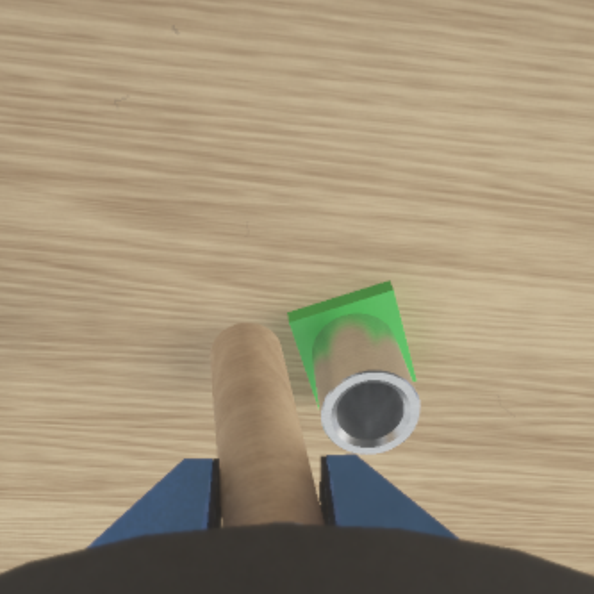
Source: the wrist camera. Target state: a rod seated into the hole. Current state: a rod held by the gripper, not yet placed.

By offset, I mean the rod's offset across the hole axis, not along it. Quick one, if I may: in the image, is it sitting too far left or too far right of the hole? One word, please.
left
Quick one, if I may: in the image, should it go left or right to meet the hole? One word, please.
right
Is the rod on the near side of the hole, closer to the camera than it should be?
Yes
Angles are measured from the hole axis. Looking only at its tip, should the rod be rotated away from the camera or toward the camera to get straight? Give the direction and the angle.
Away from the camera, 4°
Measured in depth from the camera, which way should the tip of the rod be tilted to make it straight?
Away from the camera
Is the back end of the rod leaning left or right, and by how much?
Right, 5°
